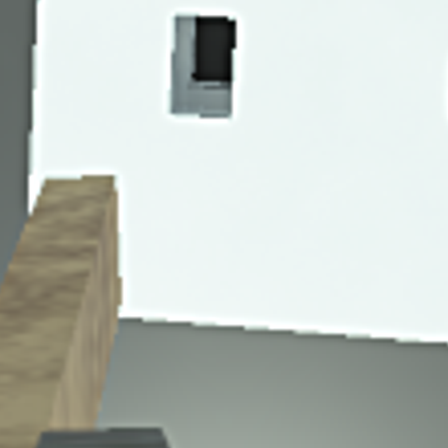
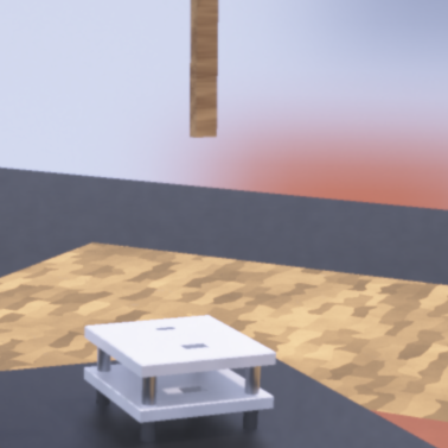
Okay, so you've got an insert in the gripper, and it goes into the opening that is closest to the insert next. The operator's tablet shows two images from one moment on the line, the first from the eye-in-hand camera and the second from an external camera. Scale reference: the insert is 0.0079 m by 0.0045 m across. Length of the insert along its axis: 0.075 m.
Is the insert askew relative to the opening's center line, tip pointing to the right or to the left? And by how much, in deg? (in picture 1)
4° left
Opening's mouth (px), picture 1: (202, 66)
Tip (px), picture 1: (83, 238)
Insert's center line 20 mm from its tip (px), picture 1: (59, 319)
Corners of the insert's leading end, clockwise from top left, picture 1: (44, 177), (116, 174), (122, 299), (50, 302)
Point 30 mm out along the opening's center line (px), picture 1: (163, 123)
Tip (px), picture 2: (203, 137)
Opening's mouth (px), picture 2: (194, 346)
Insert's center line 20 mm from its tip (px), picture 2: (203, 75)
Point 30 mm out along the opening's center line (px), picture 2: (197, 260)
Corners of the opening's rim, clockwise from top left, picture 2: (179, 345), (202, 343), (209, 347), (185, 349)
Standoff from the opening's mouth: 71.9 mm
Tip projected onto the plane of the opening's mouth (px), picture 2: (195, 346)
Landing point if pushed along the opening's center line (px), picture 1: (200, 67)
